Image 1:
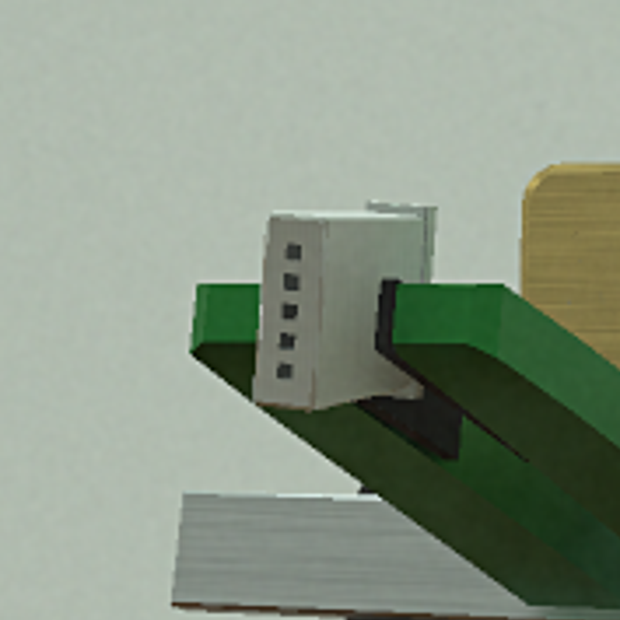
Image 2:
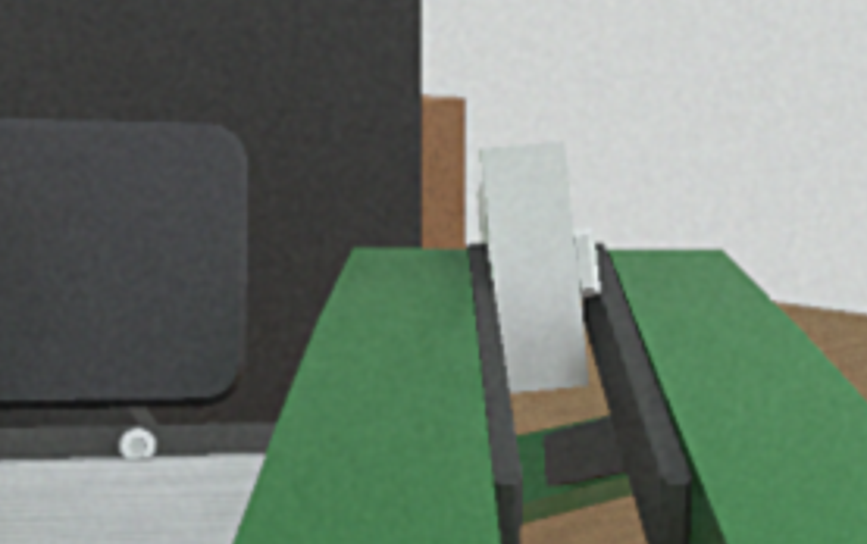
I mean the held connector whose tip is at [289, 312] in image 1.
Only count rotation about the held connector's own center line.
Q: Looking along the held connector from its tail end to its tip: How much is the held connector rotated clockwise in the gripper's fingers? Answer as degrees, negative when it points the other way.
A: -5
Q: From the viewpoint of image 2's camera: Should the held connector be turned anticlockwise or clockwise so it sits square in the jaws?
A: clockwise
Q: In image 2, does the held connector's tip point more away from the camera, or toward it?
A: away
